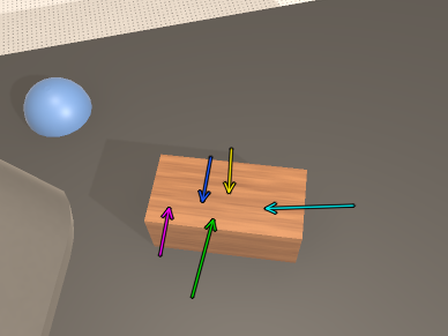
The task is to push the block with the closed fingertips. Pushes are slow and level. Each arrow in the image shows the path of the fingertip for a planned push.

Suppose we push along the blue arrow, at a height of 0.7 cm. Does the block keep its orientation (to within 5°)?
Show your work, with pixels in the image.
The push goes from (210, 157) to (202, 200).
In the image, it goes mostly down.
The center of mass is at (228, 209). Projected to the push's height, it's at (229, 216).
The push's line passes left of the center of mass.
Pushing down, left of the center of mass, turns it counterclockwise.
Answer: No
